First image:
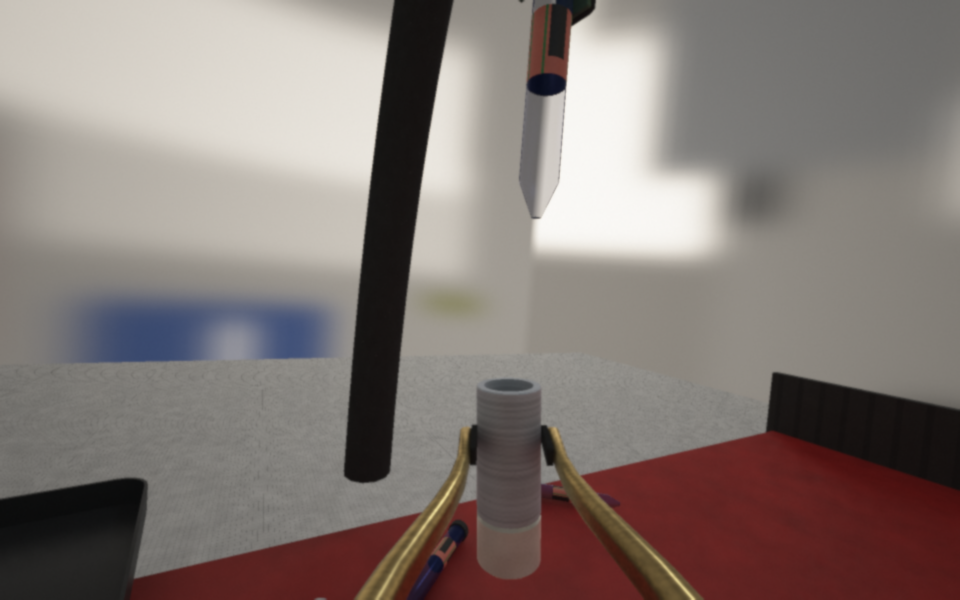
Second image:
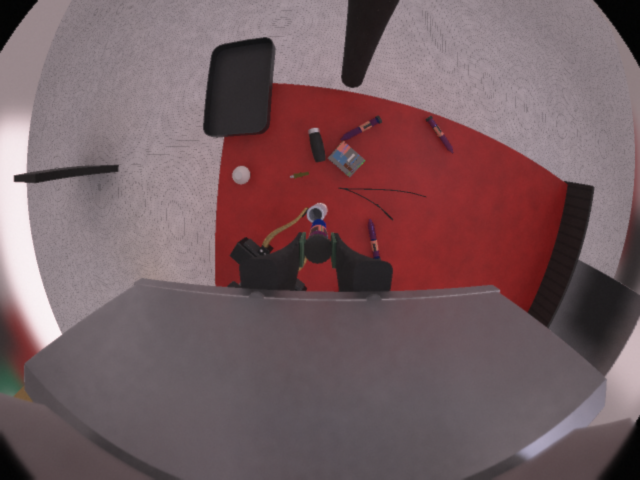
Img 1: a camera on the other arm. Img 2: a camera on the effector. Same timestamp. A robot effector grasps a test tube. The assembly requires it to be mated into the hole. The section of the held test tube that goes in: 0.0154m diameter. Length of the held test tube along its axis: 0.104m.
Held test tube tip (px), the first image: (536, 217)
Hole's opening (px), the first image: (508, 384)
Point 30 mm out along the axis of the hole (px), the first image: (508, 304)
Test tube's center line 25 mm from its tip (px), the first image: (541, 153)
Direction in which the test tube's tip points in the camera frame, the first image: [-0.08, 1.00, -0.02]
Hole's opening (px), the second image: (315, 214)
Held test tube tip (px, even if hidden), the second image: (318, 224)
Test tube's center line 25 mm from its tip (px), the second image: (318, 228)
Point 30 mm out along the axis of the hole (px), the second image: (312, 217)
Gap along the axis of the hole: 63.0 mm
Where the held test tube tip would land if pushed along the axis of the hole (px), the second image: (323, 216)
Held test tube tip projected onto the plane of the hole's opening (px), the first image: (535, 381)

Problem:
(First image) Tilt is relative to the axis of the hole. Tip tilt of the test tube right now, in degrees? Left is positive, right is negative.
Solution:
+4.3°

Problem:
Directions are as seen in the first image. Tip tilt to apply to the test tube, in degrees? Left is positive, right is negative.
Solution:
-4.3°

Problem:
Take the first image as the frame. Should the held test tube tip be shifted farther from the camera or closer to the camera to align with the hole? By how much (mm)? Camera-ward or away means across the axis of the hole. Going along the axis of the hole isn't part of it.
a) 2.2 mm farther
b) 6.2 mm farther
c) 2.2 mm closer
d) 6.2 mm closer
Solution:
d

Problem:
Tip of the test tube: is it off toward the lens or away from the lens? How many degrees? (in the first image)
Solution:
Toward the lens, 3.9°

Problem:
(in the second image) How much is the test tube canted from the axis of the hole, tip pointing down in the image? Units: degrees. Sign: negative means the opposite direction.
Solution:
-0.3

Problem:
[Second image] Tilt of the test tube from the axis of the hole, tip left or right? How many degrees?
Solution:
5.8 deg left

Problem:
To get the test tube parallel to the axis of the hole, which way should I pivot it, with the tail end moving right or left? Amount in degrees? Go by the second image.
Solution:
5.8 deg left
